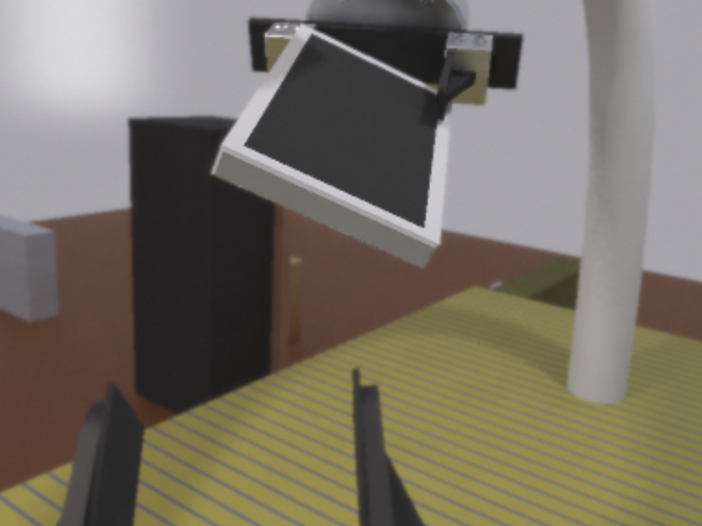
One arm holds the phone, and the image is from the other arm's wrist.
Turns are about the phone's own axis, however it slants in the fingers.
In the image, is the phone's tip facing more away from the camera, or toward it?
toward
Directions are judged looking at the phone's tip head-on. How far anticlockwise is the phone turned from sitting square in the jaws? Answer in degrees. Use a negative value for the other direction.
-23.6
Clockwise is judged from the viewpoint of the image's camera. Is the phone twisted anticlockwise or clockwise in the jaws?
clockwise
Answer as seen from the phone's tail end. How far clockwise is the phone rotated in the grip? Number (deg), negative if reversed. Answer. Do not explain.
-23.6
